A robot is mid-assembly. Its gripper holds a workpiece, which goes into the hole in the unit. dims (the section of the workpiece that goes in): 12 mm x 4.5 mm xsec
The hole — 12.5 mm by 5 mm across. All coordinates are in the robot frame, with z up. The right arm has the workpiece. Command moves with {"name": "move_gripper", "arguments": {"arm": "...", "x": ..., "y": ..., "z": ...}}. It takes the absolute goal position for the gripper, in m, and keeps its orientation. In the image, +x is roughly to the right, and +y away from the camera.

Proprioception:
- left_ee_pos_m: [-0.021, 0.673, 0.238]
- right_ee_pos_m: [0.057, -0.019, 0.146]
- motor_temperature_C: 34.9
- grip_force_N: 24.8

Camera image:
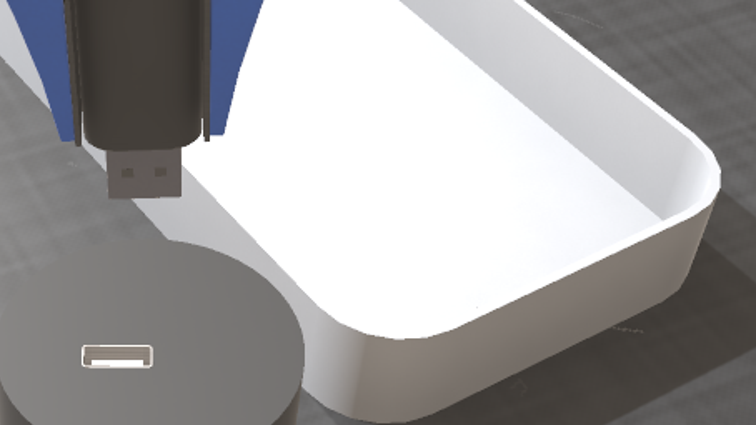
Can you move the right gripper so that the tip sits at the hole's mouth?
{"name": "move_gripper", "arguments": {"arm": "right", "x": 0.053, "y": -0.015, "z": 0.101}}
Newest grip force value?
24.8 N
